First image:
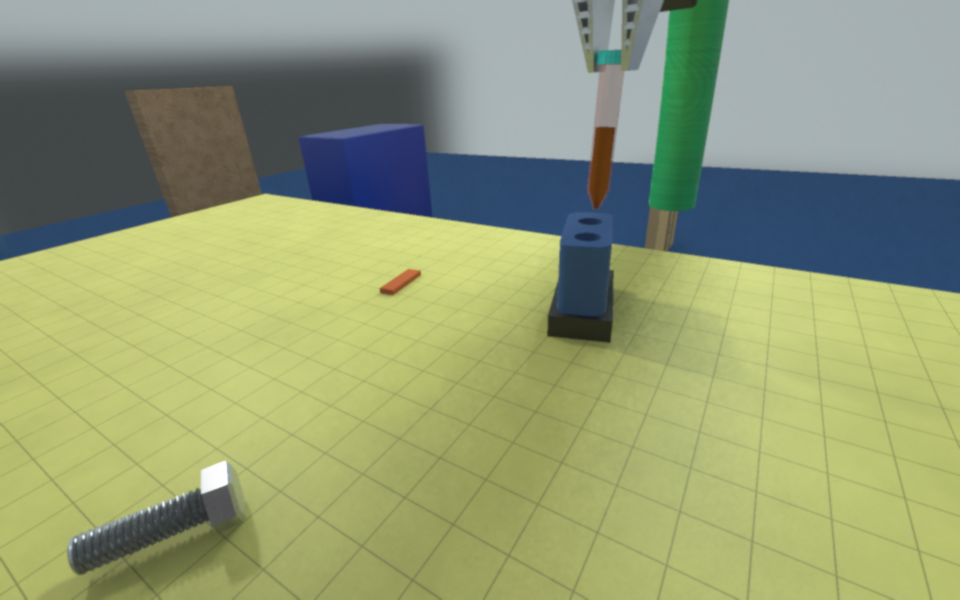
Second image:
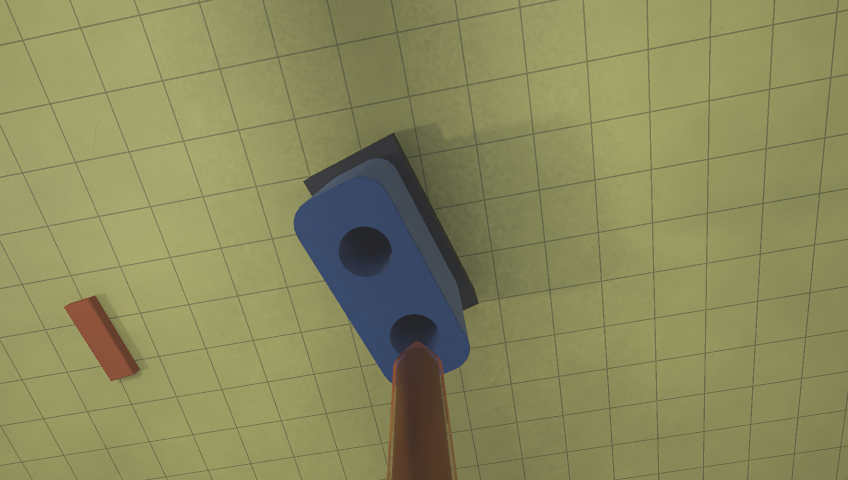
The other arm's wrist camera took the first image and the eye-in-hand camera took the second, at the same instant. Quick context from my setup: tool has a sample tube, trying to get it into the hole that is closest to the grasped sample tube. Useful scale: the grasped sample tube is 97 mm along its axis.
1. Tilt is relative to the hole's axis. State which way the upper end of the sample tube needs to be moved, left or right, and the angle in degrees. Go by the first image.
Left, 2 degrees

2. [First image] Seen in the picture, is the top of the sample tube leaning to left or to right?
right

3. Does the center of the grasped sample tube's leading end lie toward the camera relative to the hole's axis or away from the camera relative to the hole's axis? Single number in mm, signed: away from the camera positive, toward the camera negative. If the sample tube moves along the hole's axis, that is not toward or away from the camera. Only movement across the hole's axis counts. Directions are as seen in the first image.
5.8
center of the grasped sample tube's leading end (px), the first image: (596, 209)
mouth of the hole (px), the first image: (587, 236)
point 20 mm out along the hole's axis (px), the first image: (589, 209)
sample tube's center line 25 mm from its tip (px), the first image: (600, 172)
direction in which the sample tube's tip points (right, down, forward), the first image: [0.01, 0.89, 0.46]
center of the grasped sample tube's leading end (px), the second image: (417, 346)
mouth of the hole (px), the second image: (414, 336)
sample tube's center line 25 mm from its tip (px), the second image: (418, 394)
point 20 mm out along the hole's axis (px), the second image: (413, 368)
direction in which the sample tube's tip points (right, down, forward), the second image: [-0.03, -0.28, 0.96]
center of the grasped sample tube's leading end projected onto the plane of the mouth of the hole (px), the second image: (417, 319)
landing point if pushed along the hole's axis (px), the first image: (594, 234)

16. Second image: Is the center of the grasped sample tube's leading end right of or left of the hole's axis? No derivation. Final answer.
right

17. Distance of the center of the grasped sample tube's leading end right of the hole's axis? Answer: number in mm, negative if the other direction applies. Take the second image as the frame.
1.0
